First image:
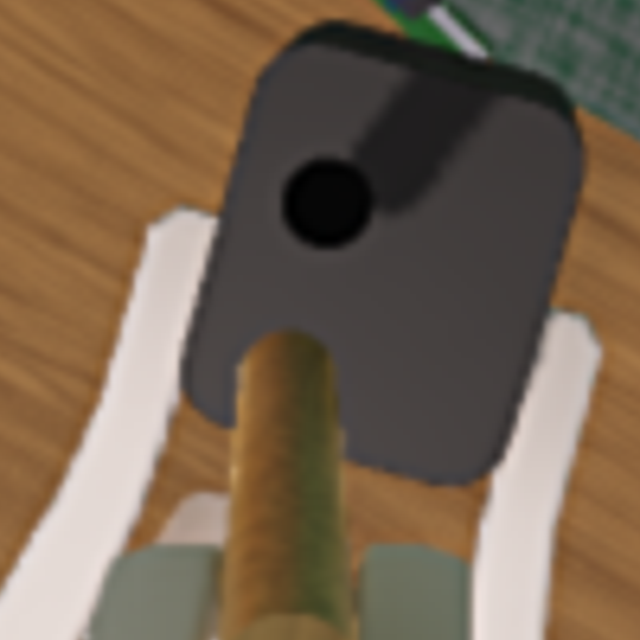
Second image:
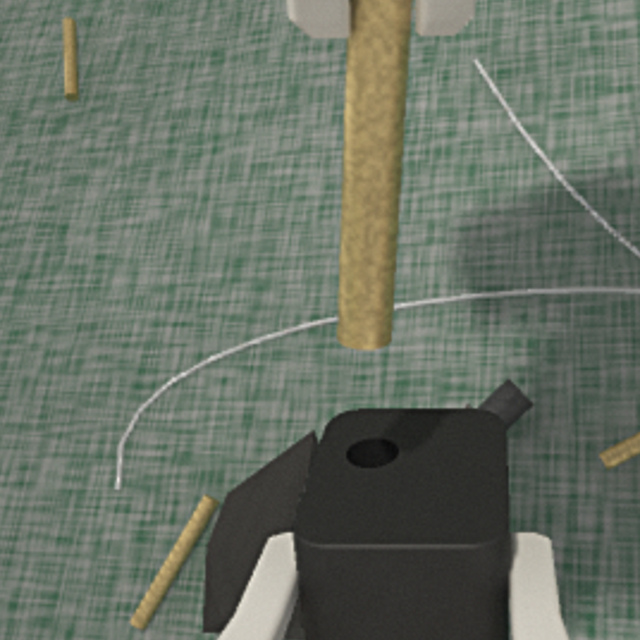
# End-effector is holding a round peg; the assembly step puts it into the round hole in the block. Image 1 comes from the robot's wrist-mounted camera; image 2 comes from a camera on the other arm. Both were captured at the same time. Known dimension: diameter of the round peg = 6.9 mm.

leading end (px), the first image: (288, 377)
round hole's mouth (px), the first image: (327, 203)
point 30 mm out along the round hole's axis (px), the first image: (290, 278)
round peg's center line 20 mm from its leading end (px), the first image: (287, 460)
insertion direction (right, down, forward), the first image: [0.00, -0.01, 1.00]
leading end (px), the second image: (364, 338)
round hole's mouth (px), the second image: (372, 452)
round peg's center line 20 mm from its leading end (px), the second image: (371, 184)
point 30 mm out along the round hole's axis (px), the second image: (359, 263)
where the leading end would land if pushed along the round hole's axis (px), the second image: (374, 488)
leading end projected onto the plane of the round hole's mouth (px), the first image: (316, 307)
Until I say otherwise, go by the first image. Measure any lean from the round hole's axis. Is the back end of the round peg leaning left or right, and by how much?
Right, 6°
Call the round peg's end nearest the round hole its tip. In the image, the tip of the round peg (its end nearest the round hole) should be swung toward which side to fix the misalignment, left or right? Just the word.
right
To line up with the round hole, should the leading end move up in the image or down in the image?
up
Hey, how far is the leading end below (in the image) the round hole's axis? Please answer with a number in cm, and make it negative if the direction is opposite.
+0.9
